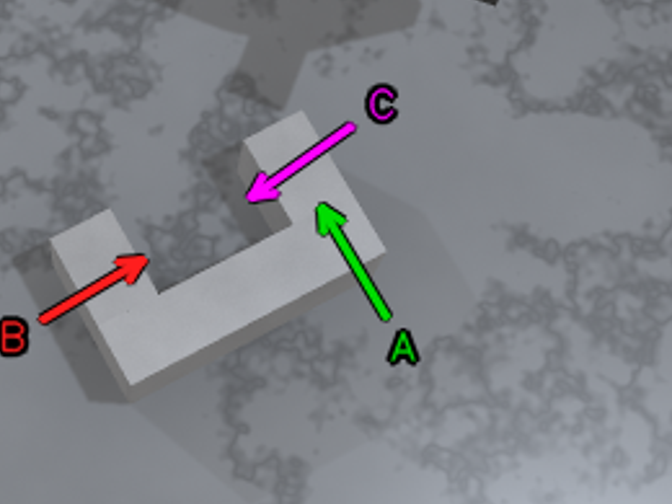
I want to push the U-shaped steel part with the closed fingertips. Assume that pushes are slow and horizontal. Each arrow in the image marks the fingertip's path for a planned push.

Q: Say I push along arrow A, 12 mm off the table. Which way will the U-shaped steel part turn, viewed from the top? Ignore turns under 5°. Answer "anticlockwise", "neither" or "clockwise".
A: anticlockwise
